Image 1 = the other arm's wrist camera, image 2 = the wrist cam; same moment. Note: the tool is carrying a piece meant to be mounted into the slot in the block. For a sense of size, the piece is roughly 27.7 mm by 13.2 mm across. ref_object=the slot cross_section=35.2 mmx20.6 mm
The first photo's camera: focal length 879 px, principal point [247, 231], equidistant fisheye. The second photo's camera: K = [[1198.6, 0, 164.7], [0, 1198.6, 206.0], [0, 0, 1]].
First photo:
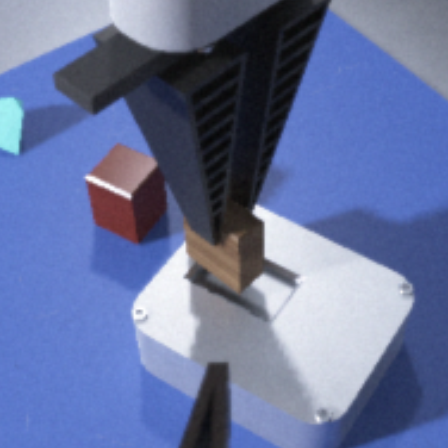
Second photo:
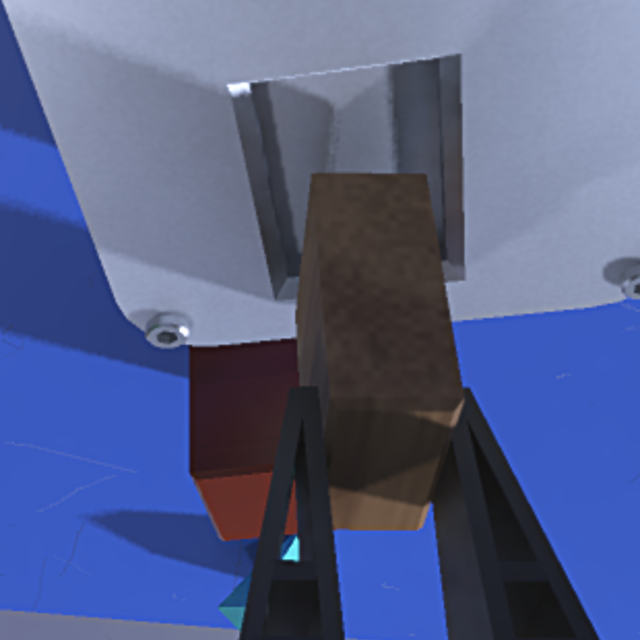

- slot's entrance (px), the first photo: [244, 278]
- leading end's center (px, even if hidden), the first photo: [224, 265]
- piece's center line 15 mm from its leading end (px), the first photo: [223, 240]
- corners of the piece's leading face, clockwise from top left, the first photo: [190, 255], [210, 238], [259, 275], [239, 292]
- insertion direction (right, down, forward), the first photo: [0.00, 0.63, 0.78]
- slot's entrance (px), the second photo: [357, 191]
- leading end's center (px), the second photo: [355, 243]
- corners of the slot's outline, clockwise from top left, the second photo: [249, 95], [442, 69], [449, 272], [288, 290]
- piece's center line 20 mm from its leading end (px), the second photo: [370, 380]
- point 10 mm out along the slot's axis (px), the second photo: [365, 256]
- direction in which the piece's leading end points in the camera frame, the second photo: [0.02, -0.75, 0.66]
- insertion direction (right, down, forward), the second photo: [0.01, -0.75, 0.66]
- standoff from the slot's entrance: 0.3 mm
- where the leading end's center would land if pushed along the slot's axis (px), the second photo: [355, 241]
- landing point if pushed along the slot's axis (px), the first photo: [224, 265]
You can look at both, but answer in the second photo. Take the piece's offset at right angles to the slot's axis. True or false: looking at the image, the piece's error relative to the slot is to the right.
False
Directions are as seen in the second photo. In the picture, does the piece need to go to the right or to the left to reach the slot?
It needs to go to the right.
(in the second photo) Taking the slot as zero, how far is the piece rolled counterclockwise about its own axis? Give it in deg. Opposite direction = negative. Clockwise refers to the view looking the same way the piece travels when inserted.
-10
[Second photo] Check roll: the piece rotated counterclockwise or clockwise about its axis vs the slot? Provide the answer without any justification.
clockwise
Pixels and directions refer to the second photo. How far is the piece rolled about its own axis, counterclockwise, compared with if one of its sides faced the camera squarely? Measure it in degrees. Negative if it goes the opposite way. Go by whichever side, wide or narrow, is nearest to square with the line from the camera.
-10
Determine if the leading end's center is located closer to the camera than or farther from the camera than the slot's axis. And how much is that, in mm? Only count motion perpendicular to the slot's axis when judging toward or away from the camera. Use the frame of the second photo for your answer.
9.3 mm farther
